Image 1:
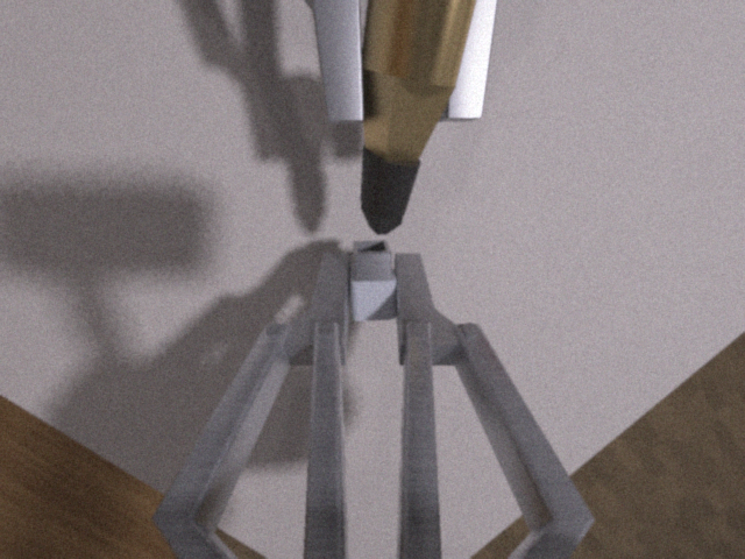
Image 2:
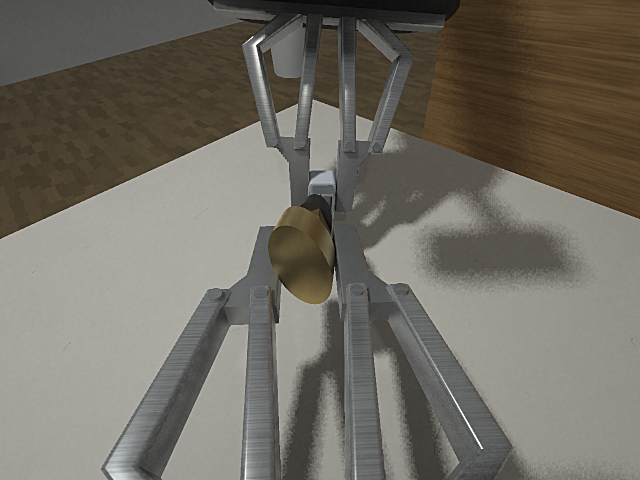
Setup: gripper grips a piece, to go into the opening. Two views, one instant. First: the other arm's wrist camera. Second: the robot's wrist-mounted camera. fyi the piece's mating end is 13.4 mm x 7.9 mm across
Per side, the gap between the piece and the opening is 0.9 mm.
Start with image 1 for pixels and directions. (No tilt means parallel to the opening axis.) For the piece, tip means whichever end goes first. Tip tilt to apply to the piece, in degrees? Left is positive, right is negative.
-10°
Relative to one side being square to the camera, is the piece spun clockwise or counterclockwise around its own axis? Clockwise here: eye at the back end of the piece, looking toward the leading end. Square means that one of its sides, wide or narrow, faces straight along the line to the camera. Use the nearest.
Counterclockwise
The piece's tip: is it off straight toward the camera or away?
Away, by 14°.
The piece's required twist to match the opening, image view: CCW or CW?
CW
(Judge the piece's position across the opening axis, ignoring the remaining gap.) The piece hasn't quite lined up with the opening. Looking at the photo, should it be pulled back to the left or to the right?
It should be pulled back to the left.
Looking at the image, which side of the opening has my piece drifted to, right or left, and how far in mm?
Right, 2.4 mm
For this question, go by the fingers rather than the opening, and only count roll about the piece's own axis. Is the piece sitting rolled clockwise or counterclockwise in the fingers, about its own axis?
Counterclockwise
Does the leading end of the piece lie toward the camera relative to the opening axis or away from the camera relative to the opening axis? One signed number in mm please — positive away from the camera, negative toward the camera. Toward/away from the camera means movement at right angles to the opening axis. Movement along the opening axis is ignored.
-7.3
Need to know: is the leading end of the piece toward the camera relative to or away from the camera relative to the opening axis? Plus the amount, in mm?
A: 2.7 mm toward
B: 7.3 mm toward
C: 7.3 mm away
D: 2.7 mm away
B
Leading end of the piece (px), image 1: [378, 230]
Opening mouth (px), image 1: [371, 246]
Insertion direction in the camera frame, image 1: [0.02, 0.94, 0.33]
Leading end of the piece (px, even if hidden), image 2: [320, 204]
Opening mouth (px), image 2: [323, 208]
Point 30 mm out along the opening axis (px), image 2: [326, 244]
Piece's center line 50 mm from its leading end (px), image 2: [306, 250]
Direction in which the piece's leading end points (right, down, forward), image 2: [0.11, -0.46, 0.88]
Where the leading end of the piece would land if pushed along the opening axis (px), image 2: [319, 197]
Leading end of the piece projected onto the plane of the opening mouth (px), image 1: [378, 251]
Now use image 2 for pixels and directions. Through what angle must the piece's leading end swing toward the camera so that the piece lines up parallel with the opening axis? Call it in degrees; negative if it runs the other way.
16
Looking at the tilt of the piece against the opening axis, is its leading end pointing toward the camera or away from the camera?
Away
